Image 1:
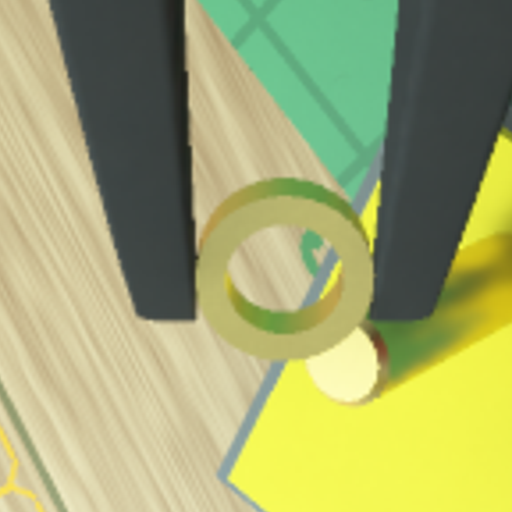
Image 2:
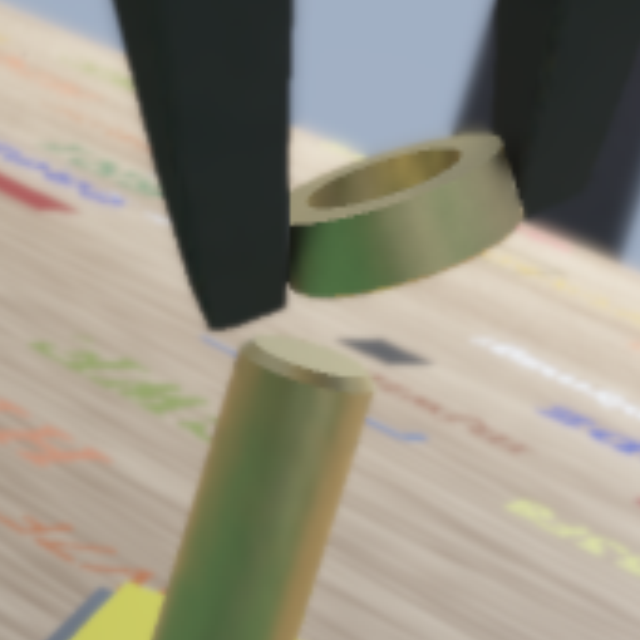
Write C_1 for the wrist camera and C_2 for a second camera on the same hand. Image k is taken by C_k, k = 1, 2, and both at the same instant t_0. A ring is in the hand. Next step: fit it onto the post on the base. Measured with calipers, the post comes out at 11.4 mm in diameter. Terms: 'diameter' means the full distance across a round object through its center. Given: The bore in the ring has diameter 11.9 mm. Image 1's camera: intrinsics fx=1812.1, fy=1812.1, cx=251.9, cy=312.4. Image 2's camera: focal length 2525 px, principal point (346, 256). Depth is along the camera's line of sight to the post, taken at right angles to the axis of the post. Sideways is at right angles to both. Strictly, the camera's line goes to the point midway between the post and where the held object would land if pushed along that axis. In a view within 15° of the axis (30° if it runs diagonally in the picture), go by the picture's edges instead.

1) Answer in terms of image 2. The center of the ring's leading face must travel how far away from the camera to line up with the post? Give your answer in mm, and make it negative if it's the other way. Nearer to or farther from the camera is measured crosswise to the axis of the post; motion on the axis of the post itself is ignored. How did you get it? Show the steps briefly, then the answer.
Image 2: leading end at (407, 252), post at (311, 355)
Image 1: leading end at (283, 258), post at (341, 360)
Let g be the gap along the axis, d the offset away from image 2's camera, and s the offset to the right in image 2
s ≈ 4.7 mm
In image 2 it looks 9.2 mm out along the axis: 0.98 g + 0.22 d = 9.2
In image 1 it looks -12.0 mm across the axis (down is positive): 0.59 d - 0.81 s = -12.0
Solving: g = 12.5 mm, d = -13.9 mm
Final answer: 13.9
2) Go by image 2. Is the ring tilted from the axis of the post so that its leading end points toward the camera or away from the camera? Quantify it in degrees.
7 deg away
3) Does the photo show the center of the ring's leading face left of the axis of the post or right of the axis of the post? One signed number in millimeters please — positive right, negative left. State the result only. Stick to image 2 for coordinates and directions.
4.7
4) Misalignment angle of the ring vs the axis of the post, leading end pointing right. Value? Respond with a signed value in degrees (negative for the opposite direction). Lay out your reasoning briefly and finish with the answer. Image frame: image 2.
Leading end at (407, 252)
10 mm back along its center line: (366, 124)
If it were straight, that would be at (448, 122)
The difference has a component of 77.4 px left
At about 13.85 px/mm, that's 77.4 / 13.85 = 5.6 mm
Its rear end leans asin(5.6 / 10) = 34° that way, so its leading end points right
Final answer: 34
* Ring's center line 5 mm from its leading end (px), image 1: (284, 277)
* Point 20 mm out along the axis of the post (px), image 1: (239, 412)
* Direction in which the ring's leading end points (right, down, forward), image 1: [0.00, -0.40, 0.92]
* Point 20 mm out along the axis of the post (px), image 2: (384, 116)
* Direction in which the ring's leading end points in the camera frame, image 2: [0.30, 0.92, 0.24]
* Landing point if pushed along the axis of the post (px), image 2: (357, 413)
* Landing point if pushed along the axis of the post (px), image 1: (347, 232)
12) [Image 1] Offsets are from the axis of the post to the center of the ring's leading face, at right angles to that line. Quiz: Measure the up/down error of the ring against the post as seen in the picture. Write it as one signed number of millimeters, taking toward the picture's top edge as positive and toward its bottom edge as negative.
+12.5 mm
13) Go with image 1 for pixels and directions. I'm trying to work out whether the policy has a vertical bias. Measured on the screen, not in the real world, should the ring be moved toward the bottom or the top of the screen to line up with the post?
Bottom
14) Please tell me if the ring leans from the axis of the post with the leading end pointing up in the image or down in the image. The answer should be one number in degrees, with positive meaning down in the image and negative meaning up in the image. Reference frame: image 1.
-22
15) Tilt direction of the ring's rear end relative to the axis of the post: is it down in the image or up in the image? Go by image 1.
Down
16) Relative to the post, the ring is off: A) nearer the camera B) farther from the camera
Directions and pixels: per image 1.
A
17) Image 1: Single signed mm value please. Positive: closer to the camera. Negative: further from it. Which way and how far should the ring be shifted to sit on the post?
-8.0
